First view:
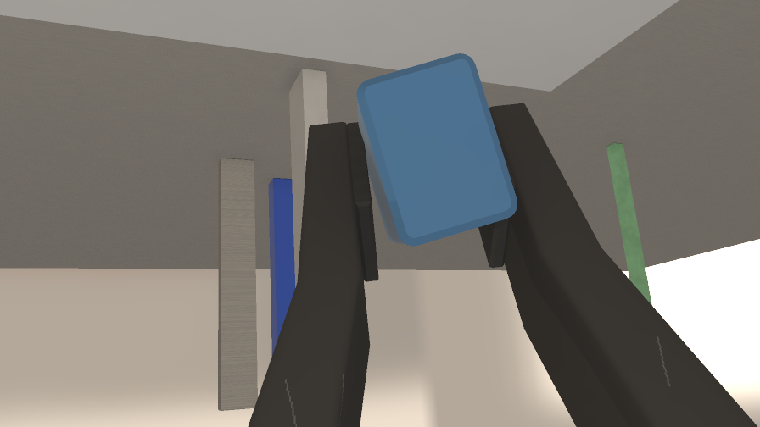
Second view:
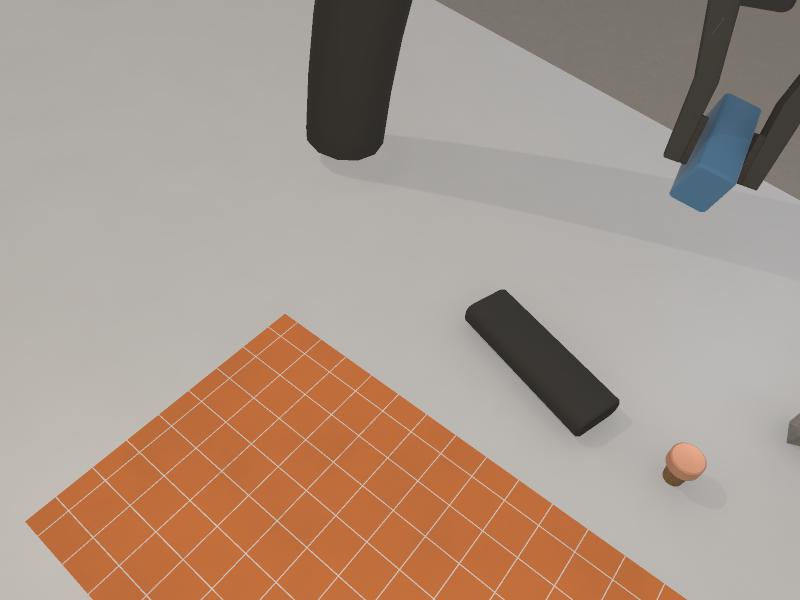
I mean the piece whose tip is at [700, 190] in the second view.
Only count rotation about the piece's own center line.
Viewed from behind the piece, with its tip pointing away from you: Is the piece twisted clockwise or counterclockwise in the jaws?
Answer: counterclockwise
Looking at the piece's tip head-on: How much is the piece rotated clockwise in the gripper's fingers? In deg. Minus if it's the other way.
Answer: 10
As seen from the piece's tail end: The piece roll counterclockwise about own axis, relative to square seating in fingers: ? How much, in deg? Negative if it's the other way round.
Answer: 10
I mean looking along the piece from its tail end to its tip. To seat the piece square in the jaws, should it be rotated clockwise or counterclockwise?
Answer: clockwise
